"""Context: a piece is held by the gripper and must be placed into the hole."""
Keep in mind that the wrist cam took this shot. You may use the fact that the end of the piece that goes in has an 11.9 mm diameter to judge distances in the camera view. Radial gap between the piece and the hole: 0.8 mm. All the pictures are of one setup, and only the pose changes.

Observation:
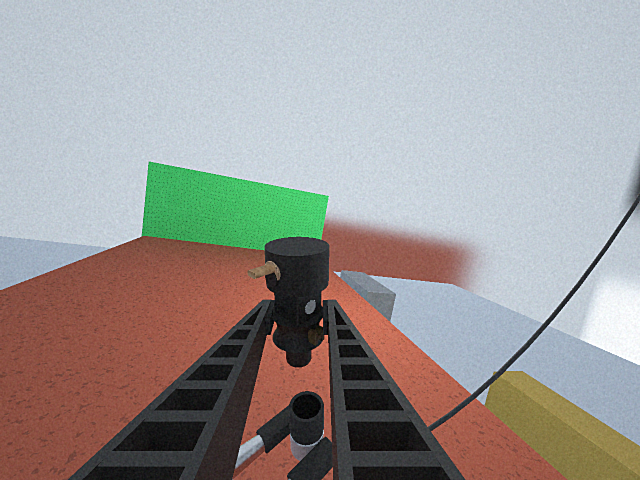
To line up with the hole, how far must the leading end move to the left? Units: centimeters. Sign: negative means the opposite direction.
-0.31

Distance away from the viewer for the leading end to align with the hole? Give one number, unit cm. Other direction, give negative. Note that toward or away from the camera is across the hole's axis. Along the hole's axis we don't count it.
-0.52
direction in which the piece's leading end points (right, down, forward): [-0.01, 0.96, 0.28]

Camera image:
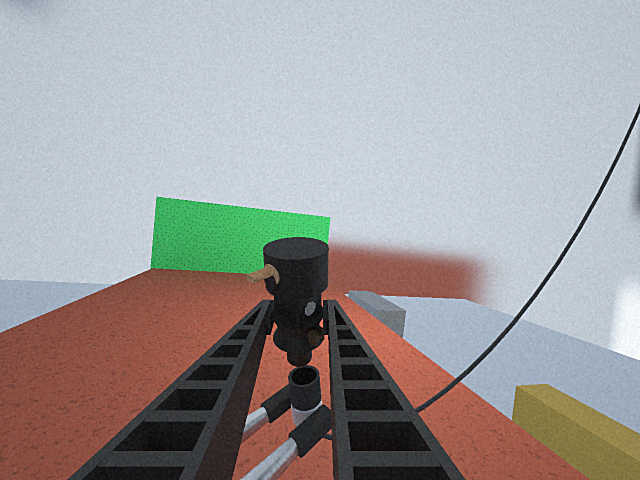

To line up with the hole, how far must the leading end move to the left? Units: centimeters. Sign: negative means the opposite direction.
-0.13

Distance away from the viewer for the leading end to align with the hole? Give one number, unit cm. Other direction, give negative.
+1.08
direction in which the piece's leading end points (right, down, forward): [0.00, 0.95, 0.32]

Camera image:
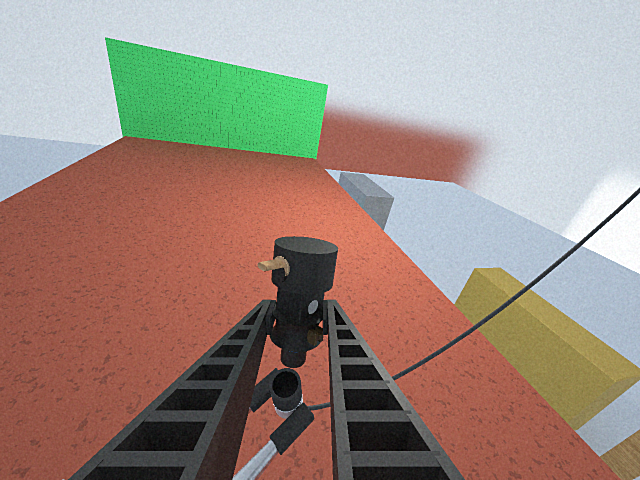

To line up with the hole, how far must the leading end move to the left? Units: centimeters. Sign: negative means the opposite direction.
+0.56

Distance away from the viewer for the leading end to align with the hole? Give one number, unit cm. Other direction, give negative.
+0.15
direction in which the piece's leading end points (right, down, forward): [-0.13, 0.97, 0.23]

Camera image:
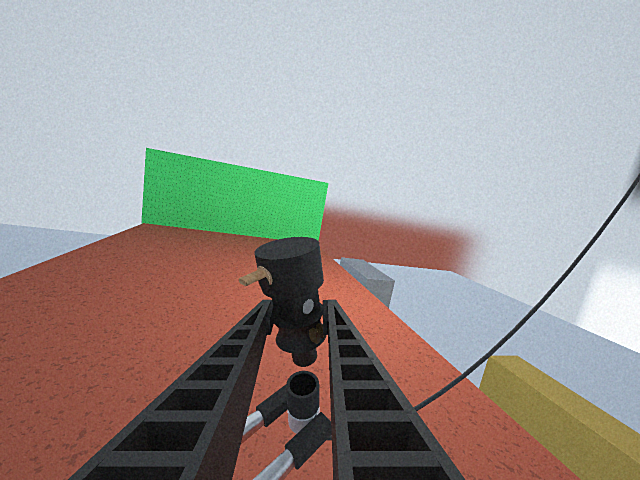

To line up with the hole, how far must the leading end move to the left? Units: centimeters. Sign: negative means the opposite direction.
+0.14

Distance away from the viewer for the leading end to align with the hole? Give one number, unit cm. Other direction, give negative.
+0.28
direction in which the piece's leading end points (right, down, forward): [0.11, 0.95, 0.30]

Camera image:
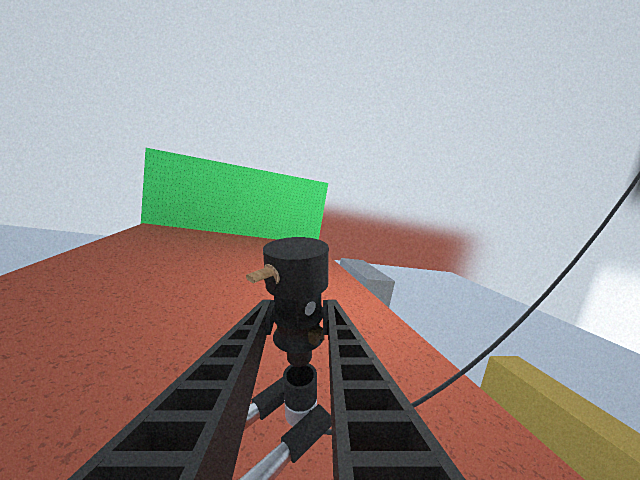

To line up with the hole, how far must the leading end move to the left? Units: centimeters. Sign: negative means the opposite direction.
0.00

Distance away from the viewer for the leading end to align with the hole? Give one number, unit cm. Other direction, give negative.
0.00
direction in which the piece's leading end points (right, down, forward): [0.00, 0.95, 0.32]

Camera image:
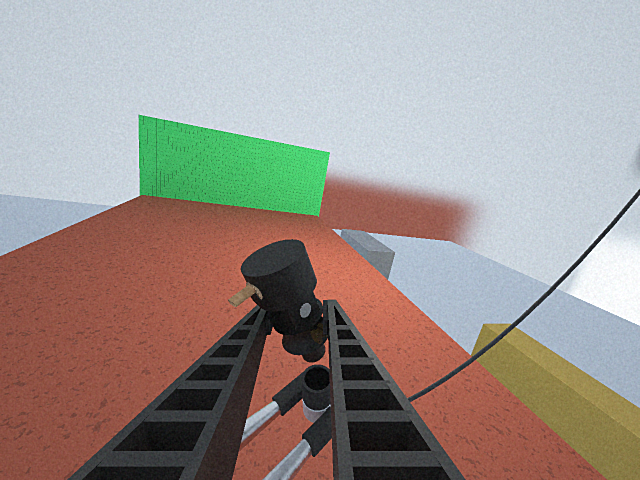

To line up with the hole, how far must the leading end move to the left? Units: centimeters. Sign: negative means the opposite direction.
-0.15

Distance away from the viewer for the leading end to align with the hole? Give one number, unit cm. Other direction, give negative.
+0.16
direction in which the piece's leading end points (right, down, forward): [0.28, 0.86, 0.42]
